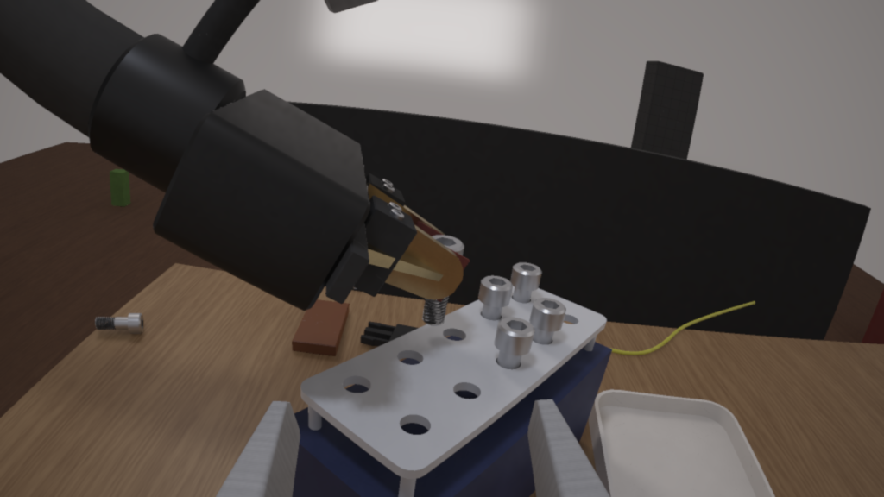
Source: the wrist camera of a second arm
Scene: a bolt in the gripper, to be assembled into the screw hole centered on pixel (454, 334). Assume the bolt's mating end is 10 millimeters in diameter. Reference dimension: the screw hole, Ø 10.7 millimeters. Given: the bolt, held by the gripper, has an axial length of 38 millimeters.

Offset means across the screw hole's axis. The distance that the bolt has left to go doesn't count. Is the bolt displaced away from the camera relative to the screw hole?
No

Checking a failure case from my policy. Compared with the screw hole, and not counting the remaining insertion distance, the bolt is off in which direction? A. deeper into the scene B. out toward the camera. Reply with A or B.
B

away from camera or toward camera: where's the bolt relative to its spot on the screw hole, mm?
toward camera, 3.3 mm

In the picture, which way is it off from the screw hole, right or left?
left

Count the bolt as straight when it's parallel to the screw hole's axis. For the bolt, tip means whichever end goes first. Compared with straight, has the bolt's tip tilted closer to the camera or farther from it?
Farther from the camera.

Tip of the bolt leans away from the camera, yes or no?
Yes
